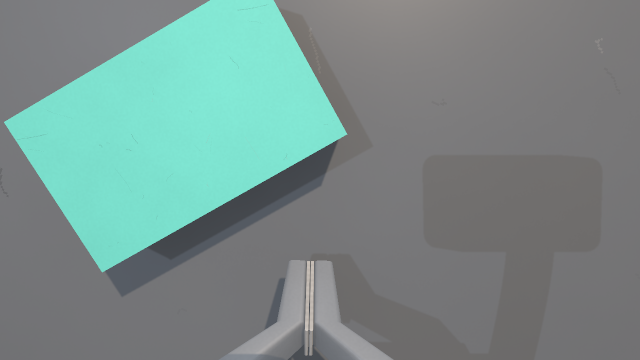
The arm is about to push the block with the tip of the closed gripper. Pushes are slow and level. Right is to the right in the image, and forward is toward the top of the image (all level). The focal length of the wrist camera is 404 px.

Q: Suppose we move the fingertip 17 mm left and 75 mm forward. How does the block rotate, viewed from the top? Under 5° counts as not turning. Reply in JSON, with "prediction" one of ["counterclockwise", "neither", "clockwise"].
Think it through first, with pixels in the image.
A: The push goes from (310, 273) to (255, 39).
In the image, it goes mostly up.
The center of mass is at (192, 128).
The push's line passes right of the center of mass.
Pushing up, right of the center of mass, turns it counterclockwise.
Answer: {"prediction": "counterclockwise"}

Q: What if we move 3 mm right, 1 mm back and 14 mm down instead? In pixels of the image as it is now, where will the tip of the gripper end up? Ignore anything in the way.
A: (318, 261)

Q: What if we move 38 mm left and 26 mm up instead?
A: (164, 309)

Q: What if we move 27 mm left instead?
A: (228, 274)

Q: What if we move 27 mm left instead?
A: (229, 274)
